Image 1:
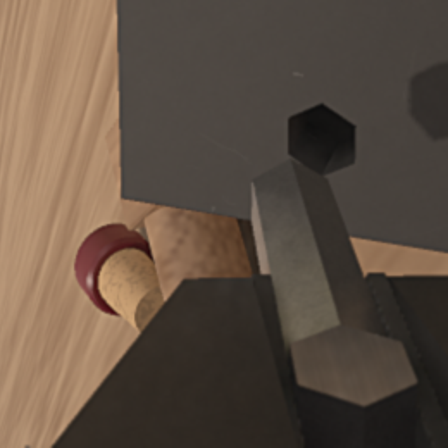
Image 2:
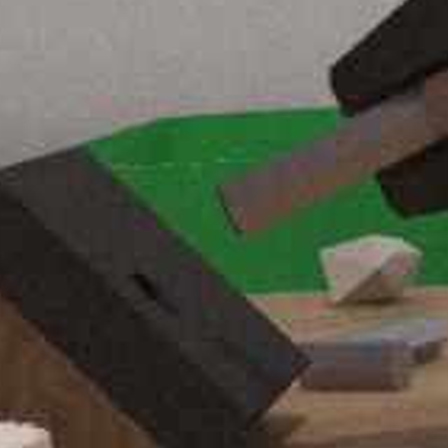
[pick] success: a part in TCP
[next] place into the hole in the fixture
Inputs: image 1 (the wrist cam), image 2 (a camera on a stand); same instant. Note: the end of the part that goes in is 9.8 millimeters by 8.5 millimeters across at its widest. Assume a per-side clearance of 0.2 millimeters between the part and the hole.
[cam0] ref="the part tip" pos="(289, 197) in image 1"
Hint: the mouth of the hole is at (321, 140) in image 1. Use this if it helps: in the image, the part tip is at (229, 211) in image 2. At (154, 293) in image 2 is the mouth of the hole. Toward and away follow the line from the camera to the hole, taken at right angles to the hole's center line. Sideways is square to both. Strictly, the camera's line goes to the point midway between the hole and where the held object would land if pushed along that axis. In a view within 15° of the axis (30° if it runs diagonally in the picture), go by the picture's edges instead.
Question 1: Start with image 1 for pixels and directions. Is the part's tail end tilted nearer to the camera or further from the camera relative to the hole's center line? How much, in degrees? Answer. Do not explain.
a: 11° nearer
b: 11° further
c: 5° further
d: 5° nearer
a
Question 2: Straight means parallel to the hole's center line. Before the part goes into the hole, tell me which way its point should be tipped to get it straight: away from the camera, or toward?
Toward
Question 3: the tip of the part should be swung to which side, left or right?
right
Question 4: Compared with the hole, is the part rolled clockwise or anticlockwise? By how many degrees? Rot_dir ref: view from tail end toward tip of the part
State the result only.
0°
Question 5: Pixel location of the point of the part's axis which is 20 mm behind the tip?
(314, 291)
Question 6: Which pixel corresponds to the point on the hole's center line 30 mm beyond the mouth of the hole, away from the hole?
(256, 253)
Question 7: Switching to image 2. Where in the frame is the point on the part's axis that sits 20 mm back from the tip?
(350, 151)
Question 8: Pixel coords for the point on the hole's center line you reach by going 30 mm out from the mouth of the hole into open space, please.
(287, 146)
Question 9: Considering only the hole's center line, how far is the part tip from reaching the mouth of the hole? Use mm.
17.0 mm
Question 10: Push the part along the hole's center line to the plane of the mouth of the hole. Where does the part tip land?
(154, 293)
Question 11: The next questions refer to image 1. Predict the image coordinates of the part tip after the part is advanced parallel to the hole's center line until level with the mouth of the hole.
(321, 140)
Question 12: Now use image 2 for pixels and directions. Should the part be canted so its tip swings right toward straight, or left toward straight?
Right
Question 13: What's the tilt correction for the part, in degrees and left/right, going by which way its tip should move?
21° right
